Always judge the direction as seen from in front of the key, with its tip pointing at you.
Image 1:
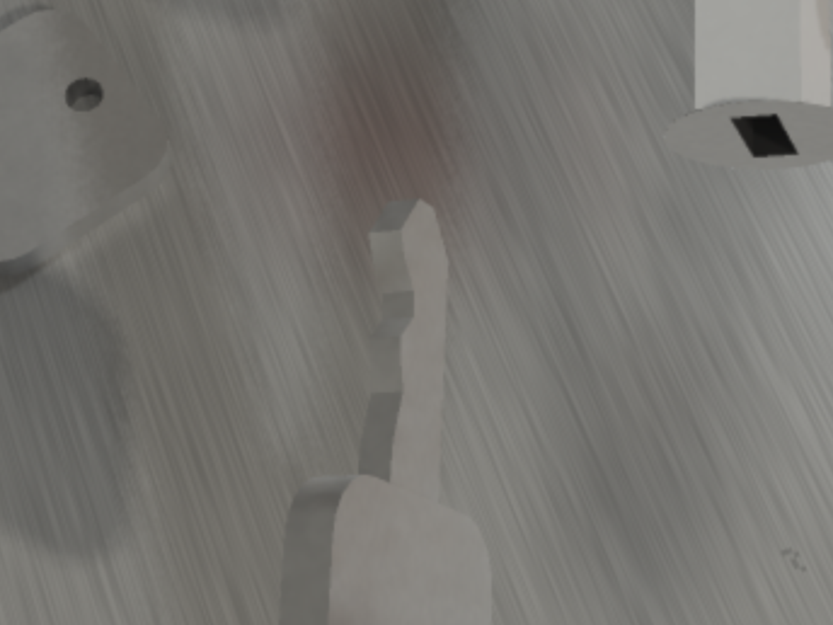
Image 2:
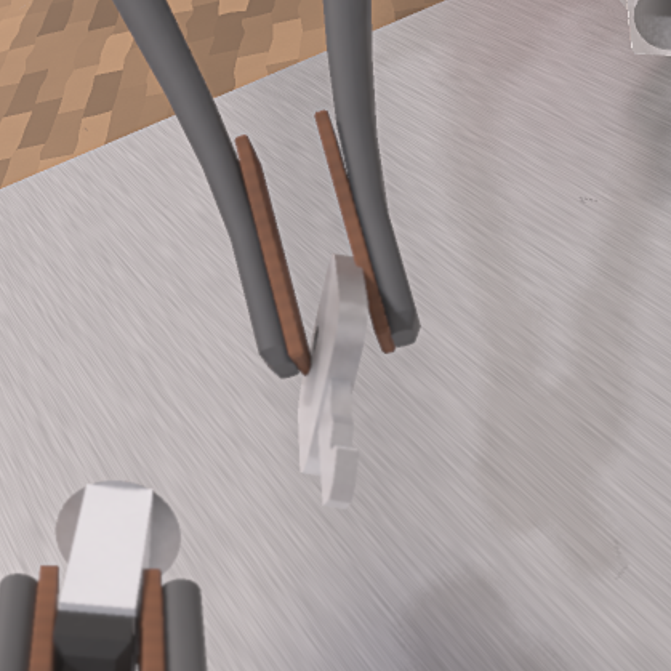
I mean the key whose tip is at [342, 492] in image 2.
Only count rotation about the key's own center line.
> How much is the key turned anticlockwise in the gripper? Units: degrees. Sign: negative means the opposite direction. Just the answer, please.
-28

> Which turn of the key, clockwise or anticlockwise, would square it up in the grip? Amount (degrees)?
28° anticlockwise
